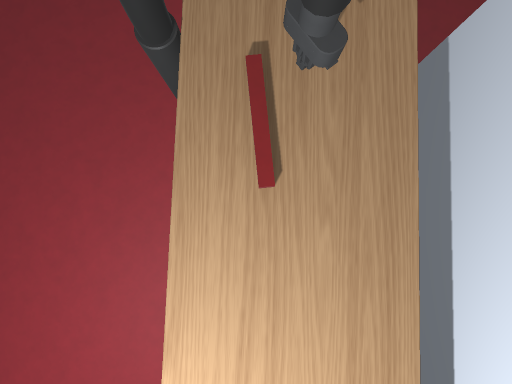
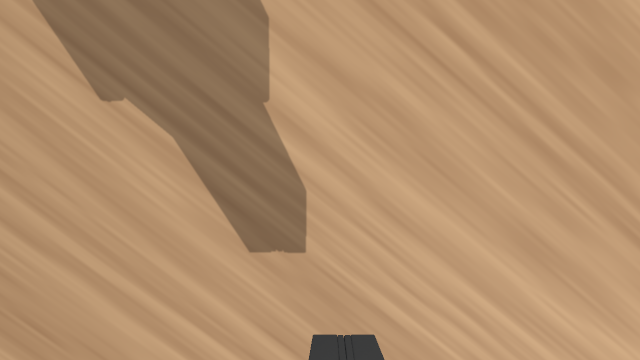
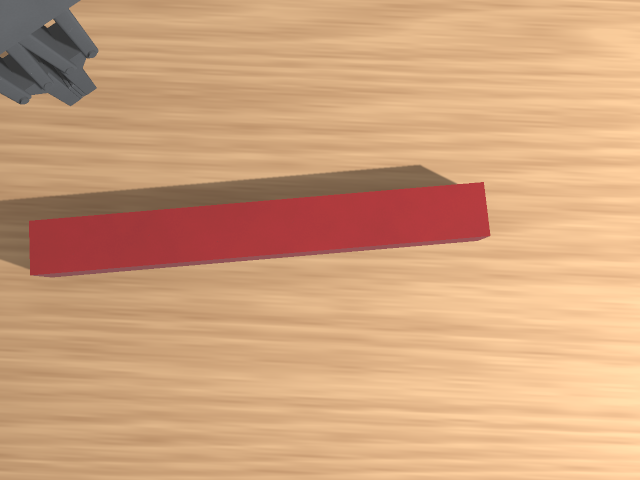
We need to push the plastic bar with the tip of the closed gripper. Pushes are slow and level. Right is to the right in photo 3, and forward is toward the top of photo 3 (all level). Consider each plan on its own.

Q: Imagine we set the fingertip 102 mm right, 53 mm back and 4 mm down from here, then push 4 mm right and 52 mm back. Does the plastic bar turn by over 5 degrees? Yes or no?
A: Yes

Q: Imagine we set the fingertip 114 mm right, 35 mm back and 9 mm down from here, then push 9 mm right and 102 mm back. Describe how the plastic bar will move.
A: It slides, and turns clockwise by about 25° (seen from above).

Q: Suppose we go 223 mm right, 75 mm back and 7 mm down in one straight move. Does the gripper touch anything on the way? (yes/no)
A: yes

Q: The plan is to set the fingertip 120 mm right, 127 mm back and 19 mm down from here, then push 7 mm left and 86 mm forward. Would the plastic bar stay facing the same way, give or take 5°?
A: No

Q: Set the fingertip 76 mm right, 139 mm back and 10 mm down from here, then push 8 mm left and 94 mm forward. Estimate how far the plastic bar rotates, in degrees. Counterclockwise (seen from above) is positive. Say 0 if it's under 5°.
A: -31

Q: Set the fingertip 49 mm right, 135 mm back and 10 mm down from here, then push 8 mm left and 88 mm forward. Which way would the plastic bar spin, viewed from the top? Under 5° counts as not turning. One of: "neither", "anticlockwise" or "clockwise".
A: clockwise

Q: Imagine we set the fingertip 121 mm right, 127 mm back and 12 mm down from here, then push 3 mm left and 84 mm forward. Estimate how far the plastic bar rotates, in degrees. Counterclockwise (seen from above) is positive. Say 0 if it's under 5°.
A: 29

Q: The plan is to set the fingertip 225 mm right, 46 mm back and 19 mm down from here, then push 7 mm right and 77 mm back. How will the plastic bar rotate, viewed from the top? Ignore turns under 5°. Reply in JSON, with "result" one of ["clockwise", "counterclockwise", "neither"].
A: {"result": "clockwise"}

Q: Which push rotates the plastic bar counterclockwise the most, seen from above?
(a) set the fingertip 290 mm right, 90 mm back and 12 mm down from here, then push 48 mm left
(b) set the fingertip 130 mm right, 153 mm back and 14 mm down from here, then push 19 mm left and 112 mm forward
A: (b)

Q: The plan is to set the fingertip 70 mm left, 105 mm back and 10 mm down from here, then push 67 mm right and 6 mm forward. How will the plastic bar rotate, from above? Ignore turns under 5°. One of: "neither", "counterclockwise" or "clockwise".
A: neither

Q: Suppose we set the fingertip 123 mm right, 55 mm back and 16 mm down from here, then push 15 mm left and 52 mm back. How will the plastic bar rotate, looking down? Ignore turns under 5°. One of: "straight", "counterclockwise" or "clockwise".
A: straight

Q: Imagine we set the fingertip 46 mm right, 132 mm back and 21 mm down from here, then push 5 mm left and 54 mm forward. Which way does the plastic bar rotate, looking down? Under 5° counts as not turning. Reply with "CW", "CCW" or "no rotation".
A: CW
